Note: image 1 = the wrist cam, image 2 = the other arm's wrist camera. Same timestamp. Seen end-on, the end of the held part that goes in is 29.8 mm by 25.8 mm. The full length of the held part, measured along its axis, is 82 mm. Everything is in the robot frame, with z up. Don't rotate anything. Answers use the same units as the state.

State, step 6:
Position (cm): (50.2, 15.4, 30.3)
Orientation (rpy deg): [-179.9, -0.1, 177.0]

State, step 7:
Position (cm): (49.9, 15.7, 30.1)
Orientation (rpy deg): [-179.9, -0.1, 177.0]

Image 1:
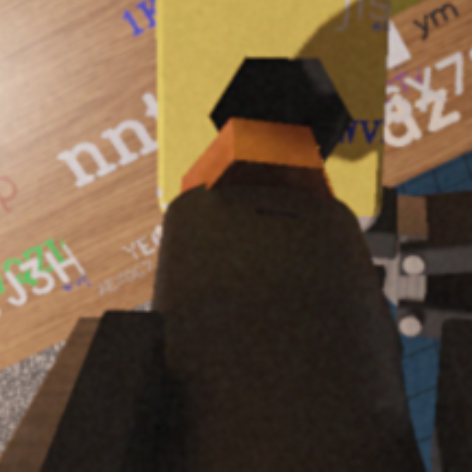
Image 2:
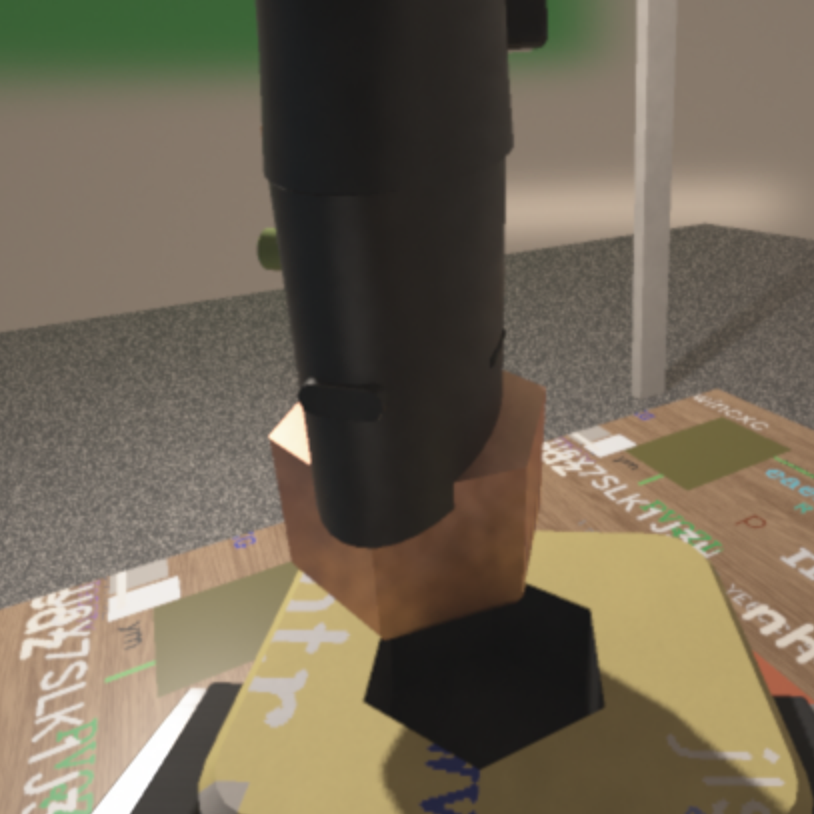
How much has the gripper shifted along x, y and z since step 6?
(-0.3, 0.3, -0.2)
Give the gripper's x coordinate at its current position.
49.9
